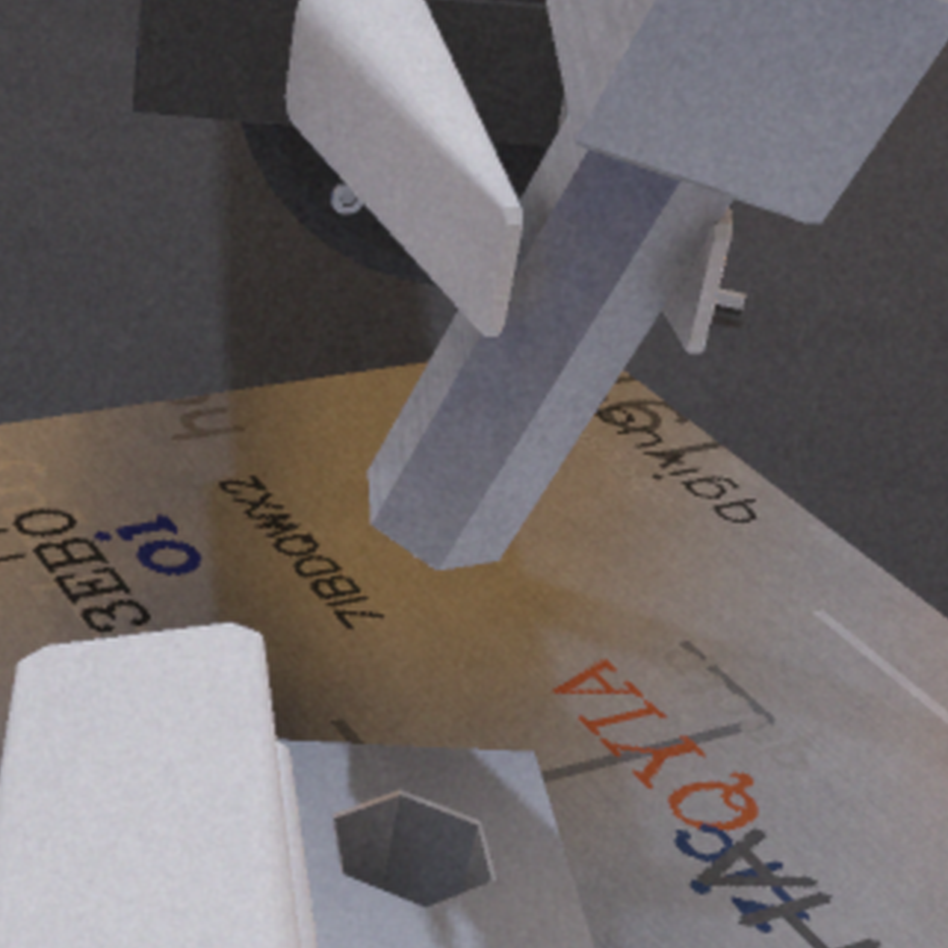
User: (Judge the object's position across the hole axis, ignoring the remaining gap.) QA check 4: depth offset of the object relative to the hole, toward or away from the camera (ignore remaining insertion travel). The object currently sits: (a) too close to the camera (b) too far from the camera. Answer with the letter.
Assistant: b
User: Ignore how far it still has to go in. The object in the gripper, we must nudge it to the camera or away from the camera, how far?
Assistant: To the camera, 24.7 mm.
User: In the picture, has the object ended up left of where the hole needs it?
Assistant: Yes
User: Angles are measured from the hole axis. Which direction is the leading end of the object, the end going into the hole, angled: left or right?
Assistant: left
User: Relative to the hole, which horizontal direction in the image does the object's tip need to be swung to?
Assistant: Right
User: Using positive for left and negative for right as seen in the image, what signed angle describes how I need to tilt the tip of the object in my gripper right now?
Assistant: -16.2°
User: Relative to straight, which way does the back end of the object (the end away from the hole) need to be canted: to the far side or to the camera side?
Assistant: Far side
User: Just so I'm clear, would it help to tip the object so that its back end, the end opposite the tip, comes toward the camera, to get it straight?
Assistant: No
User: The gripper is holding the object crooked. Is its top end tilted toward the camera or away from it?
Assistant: toward
